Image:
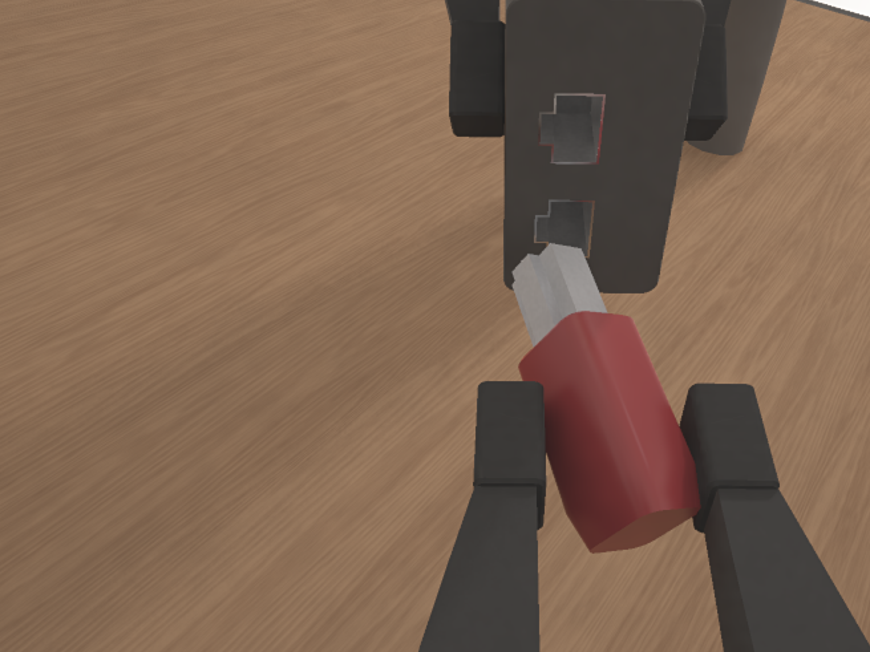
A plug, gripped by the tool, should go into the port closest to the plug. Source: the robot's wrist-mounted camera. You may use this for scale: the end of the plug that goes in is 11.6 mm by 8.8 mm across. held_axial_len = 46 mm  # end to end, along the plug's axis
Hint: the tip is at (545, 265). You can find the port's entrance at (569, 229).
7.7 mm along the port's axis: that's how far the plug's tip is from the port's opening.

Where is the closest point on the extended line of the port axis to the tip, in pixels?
(571, 258)
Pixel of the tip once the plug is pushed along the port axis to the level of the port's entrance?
(544, 236)
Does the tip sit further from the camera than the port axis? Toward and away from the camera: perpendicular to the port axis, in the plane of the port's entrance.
Yes
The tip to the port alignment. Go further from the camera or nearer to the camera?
Nearer
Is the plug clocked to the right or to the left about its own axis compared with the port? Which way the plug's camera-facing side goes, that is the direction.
Right
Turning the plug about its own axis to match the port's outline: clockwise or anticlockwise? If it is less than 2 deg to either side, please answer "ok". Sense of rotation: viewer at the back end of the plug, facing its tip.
Anticlockwise
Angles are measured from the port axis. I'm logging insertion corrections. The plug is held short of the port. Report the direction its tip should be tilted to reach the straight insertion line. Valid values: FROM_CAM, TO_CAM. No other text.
FROM_CAM
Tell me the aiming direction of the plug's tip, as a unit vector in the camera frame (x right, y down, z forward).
[-0.28, -0.80, 0.53]
